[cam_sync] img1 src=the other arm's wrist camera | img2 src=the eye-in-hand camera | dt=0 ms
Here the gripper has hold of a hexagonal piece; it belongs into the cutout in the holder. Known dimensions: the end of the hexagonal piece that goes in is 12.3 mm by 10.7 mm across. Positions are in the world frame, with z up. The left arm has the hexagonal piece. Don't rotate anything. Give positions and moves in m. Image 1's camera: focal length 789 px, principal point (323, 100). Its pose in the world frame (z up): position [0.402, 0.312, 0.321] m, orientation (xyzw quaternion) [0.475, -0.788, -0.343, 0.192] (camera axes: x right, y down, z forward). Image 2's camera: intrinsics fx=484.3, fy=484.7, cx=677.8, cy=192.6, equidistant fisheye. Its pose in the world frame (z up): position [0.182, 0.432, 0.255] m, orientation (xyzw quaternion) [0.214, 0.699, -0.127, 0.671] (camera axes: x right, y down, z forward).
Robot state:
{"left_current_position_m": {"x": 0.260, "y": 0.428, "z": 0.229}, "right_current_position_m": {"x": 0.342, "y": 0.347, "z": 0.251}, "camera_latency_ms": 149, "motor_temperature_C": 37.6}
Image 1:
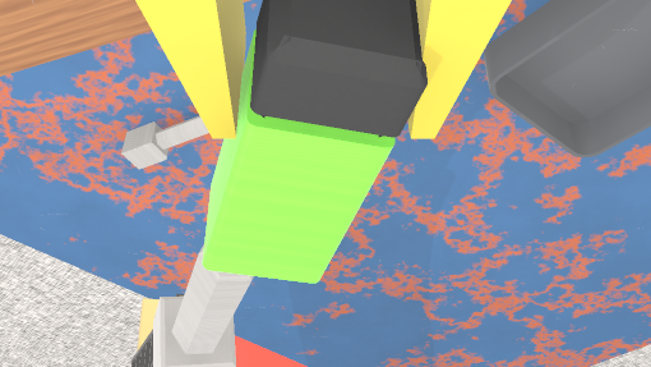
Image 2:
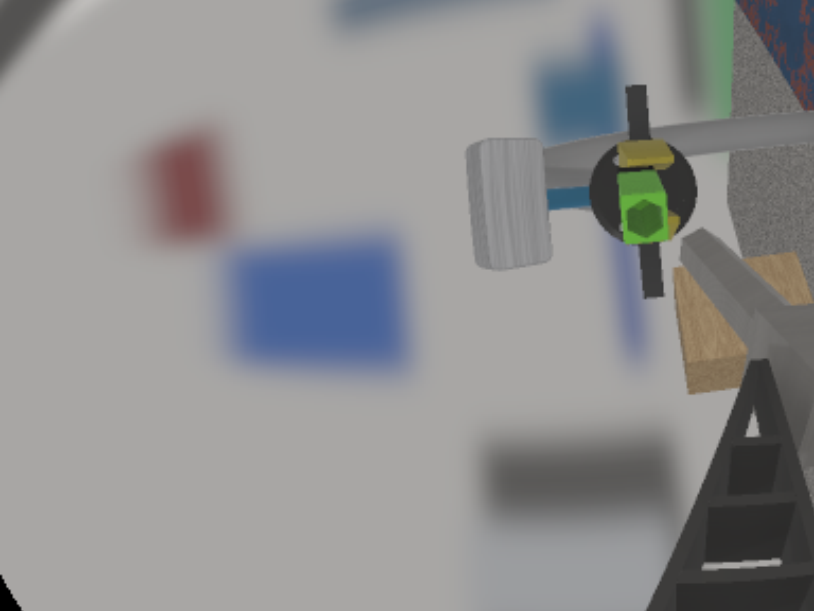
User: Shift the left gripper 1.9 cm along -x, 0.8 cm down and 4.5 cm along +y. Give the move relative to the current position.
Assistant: {"x": -0.019, "y": 0.045, "z": -0.008}

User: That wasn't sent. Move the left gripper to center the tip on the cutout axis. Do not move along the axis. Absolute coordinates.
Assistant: {"x": 0.259, "y": 0.428, "z": 0.241}
